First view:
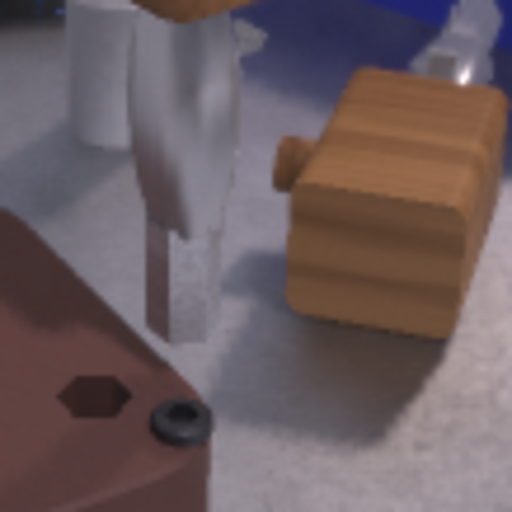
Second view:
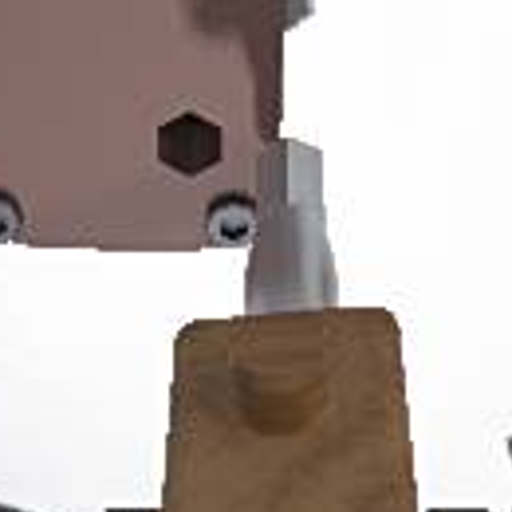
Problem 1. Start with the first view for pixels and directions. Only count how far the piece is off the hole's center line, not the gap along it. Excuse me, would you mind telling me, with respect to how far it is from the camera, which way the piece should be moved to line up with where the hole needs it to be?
Nearer the camera
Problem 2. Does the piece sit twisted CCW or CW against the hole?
It sits twisted 7.3° CCW.
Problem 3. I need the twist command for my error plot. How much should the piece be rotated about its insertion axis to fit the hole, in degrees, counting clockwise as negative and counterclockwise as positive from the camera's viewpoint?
-7.3°
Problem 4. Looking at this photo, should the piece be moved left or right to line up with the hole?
It should be moved left.
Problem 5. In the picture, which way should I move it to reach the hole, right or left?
left
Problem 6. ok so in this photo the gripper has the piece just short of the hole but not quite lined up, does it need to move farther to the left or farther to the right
farther to the left
